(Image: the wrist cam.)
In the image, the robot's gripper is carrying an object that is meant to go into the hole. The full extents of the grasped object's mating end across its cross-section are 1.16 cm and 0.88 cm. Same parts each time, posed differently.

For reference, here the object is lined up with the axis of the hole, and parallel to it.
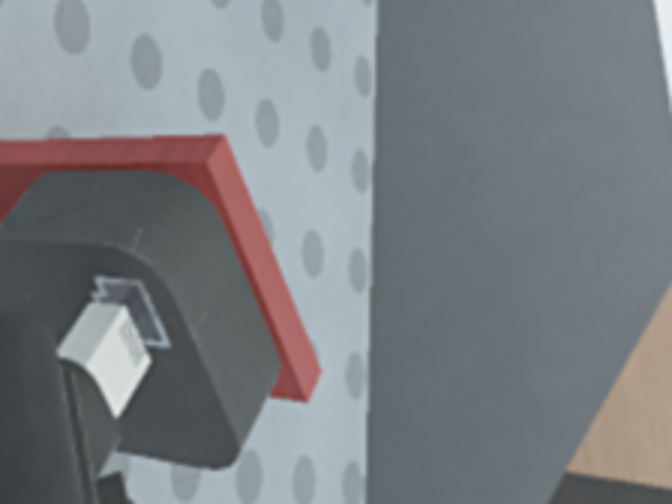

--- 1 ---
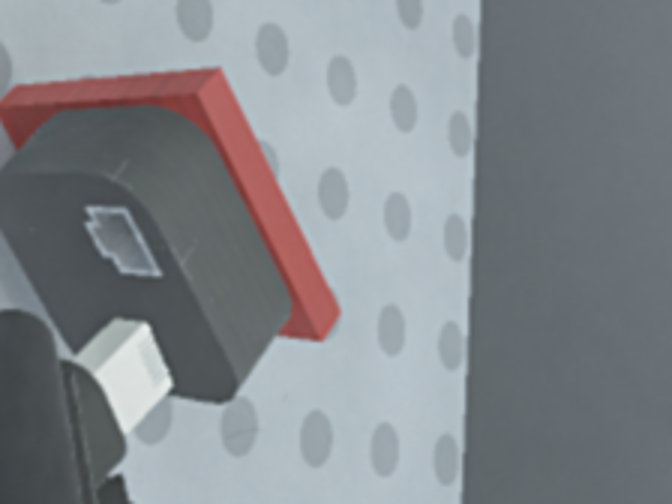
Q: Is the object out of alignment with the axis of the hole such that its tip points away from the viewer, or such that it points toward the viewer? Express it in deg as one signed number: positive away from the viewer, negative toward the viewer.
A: +4
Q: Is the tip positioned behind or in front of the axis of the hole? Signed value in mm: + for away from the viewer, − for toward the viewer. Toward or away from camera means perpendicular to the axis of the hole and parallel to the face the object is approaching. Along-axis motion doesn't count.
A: +4
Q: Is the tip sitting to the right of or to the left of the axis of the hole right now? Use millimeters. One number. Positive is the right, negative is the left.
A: +13
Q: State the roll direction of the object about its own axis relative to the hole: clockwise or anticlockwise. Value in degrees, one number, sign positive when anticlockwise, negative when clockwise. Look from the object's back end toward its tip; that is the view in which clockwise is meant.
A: +1
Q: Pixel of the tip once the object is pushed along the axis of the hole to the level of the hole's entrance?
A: (179, 305)
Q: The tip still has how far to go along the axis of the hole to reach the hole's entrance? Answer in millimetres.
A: 11 mm

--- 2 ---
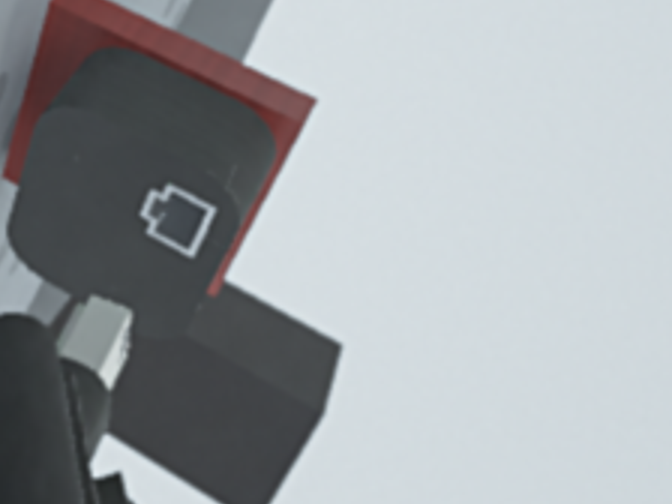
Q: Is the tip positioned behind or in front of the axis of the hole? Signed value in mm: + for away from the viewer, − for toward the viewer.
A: +1
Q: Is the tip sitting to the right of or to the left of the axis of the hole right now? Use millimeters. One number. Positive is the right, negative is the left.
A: -1
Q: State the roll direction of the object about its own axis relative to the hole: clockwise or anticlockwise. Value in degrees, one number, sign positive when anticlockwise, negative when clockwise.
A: +11
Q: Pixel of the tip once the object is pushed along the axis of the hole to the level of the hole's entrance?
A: (171, 220)
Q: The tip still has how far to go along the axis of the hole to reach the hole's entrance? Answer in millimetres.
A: 27 mm

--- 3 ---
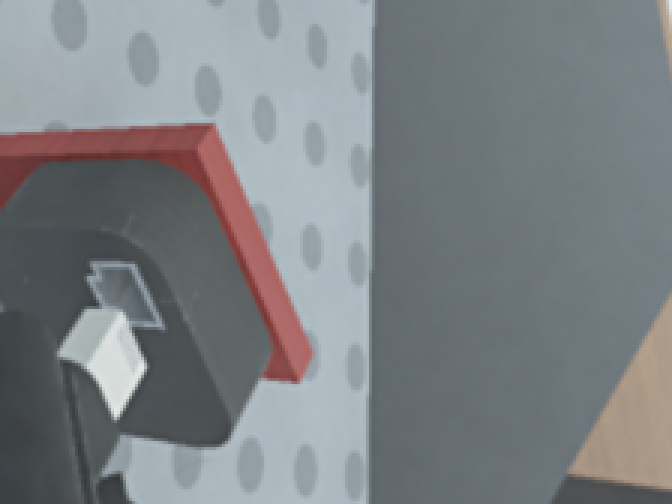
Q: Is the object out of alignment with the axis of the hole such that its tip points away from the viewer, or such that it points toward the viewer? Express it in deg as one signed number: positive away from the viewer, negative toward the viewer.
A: +4
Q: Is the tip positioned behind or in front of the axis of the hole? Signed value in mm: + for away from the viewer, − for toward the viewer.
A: -2
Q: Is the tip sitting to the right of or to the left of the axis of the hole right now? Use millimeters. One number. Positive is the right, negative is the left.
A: +2
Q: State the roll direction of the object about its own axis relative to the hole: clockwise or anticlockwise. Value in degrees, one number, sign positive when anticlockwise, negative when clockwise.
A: -1
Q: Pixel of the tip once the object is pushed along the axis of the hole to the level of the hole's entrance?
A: (142, 295)
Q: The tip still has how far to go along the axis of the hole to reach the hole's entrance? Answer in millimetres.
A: 10 mm

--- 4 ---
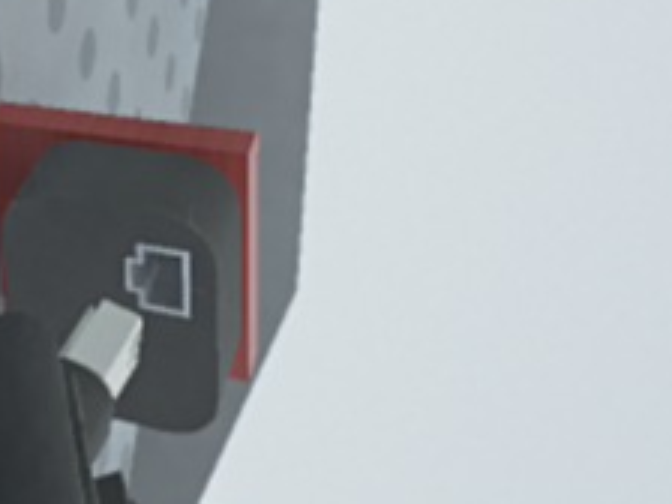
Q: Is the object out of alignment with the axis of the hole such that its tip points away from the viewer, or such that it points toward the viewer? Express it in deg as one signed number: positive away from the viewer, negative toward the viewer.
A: -10
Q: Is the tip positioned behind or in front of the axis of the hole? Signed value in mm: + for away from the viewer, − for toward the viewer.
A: -3
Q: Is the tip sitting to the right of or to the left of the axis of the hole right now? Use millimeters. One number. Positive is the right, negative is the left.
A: -3
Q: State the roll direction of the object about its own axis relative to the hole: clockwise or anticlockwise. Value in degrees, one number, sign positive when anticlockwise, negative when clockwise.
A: -10
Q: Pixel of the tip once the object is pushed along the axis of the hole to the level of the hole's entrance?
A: (150, 261)
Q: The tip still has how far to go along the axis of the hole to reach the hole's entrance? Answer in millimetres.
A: 19 mm

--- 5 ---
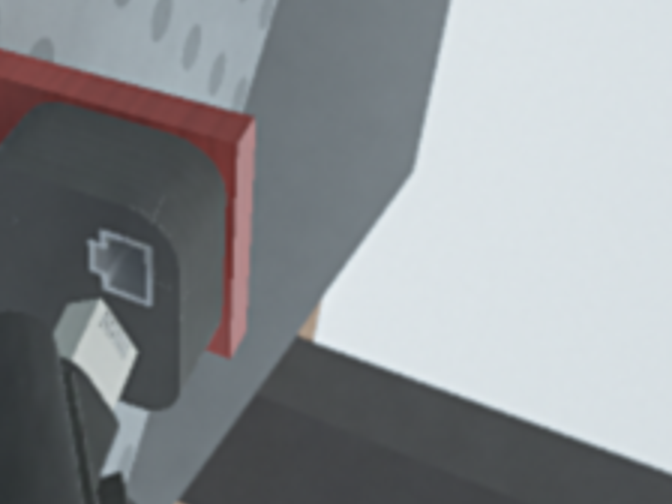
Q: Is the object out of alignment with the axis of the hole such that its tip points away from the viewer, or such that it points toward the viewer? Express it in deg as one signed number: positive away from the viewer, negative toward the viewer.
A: +5
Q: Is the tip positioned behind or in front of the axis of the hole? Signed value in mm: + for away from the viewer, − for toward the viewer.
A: +5
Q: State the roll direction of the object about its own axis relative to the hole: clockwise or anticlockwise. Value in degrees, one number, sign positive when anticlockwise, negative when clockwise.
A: +31
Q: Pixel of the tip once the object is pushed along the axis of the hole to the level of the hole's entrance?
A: (126, 290)
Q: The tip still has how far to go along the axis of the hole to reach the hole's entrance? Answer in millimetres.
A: 9 mm

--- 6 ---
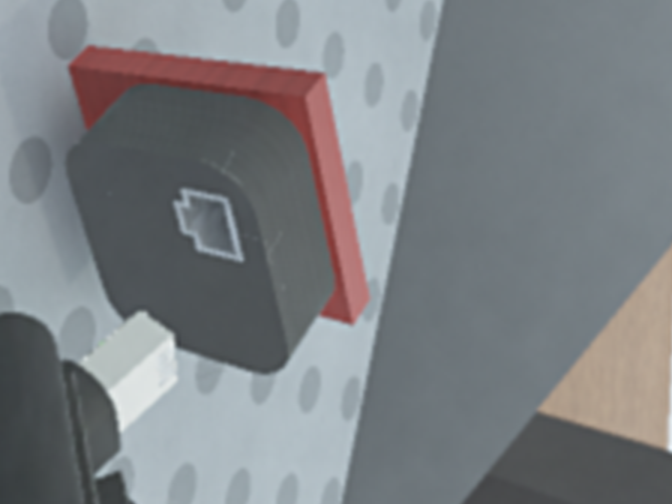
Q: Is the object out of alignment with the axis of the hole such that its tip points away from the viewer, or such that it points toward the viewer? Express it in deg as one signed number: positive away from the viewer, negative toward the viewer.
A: -8
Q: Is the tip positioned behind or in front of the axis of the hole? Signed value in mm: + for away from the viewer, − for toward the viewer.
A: -4
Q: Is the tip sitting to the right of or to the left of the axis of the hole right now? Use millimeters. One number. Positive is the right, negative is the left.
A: +5
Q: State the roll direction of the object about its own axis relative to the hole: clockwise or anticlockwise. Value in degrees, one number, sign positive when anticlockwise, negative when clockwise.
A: -13
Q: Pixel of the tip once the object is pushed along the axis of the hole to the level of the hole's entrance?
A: (245, 230)
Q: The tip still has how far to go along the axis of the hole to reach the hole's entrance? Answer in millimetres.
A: 30 mm

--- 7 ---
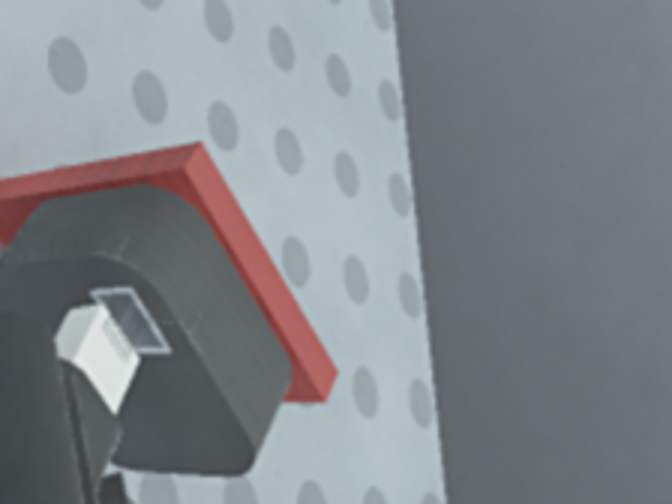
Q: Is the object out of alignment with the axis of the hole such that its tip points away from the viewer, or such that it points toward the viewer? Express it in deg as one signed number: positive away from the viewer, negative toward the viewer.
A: +6
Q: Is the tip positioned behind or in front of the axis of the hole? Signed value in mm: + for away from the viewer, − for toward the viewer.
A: -3
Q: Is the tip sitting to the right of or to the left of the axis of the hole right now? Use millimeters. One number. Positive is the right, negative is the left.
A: -2
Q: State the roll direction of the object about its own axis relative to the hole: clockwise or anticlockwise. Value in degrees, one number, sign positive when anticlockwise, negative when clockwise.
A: +2
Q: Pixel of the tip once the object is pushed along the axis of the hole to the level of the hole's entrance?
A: (124, 302)
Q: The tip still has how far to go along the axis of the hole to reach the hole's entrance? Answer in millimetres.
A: 8 mm
